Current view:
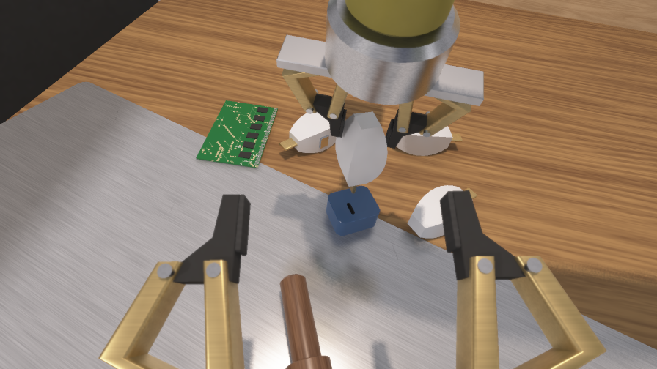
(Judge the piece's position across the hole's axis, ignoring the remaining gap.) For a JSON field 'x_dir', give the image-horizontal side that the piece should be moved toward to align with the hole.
right

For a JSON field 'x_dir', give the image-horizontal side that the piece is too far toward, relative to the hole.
left

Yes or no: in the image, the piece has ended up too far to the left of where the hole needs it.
Yes

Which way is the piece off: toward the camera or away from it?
Away from the camera, 11.7 mm.

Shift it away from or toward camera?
Toward

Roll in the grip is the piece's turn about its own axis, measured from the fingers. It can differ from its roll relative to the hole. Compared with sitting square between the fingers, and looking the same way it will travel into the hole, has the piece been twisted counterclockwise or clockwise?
counterclockwise

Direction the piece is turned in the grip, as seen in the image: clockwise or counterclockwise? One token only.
counterclockwise

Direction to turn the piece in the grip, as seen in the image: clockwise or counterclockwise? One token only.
clockwise
